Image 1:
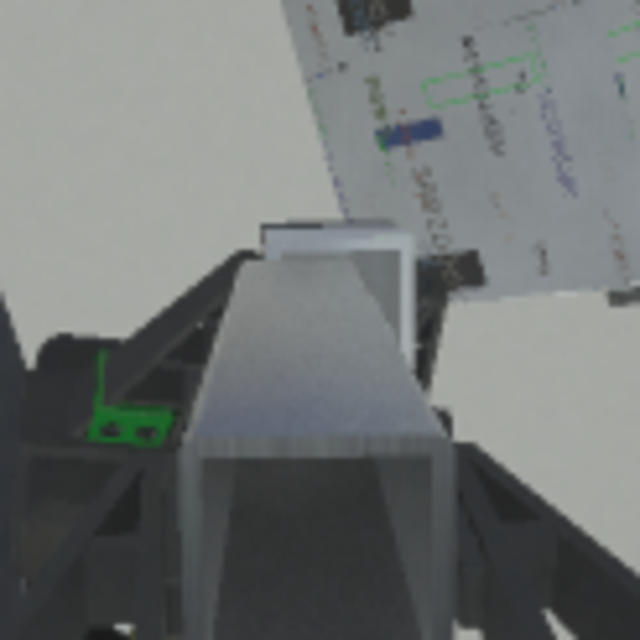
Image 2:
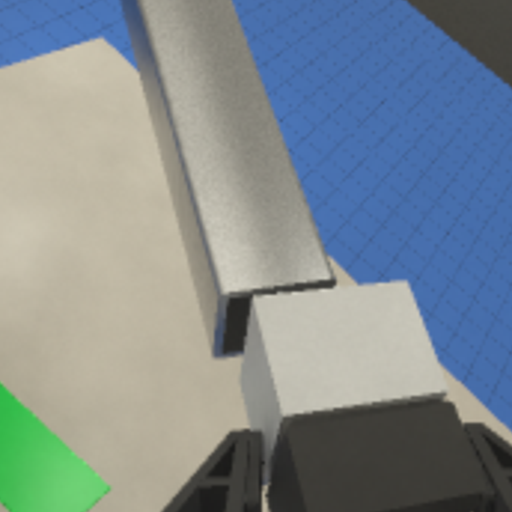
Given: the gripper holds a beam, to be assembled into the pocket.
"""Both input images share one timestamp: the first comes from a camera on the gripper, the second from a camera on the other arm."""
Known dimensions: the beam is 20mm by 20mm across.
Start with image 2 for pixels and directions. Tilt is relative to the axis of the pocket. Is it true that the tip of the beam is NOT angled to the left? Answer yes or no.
yes
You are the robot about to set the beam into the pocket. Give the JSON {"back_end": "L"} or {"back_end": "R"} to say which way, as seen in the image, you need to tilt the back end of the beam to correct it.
{"back_end": "R"}
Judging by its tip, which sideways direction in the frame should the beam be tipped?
Left
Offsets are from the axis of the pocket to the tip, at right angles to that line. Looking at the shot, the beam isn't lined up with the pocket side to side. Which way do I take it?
Right
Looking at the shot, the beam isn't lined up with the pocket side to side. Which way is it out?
Left
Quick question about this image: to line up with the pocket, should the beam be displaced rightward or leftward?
It should be displaced rightward.
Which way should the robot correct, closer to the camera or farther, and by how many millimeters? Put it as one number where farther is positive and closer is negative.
+3 mm
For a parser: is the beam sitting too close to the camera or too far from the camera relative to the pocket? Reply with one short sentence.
It is too close to the camera.
